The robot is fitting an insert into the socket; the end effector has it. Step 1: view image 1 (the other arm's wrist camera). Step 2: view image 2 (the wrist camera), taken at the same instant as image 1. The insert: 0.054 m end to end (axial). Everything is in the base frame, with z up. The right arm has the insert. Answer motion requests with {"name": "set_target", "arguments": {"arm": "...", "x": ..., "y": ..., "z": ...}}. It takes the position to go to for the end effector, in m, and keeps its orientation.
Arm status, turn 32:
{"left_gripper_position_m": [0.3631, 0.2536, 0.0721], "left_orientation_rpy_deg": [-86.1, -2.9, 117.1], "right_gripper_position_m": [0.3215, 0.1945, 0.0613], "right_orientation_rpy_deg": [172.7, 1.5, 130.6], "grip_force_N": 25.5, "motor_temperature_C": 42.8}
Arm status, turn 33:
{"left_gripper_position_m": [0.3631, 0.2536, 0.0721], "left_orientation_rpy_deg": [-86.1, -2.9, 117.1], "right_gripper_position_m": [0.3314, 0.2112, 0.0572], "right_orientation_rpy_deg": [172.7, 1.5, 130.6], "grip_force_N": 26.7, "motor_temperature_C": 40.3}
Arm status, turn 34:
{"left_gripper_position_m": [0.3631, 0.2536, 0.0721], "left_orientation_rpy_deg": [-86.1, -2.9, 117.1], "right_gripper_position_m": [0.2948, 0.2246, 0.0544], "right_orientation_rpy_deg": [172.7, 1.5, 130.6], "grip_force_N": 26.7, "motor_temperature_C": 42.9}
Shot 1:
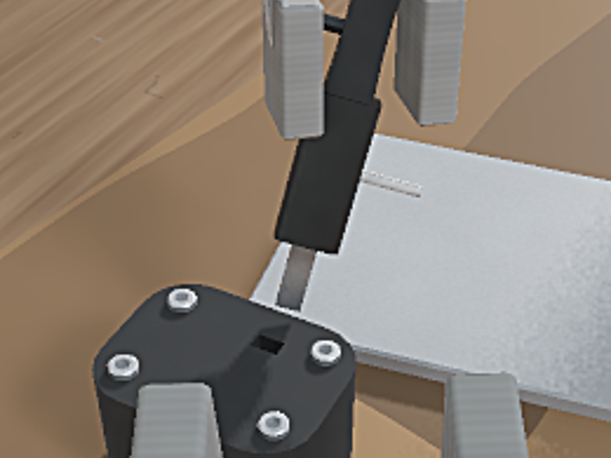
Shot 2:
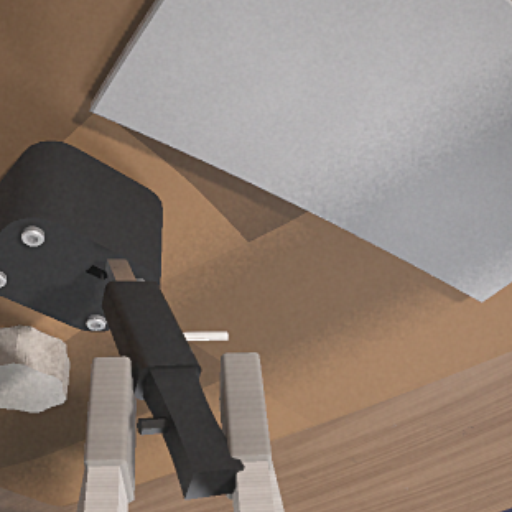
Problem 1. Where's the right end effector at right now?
[0.2948, 0.2246, 0.0544]
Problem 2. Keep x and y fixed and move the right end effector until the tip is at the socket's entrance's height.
{"name": "set_target", "arguments": {"arm": "right", "x": 0.2948, "y": 0.2246, "z": 0.0522}}
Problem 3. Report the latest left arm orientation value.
[-86.1, -2.9, 117.1]
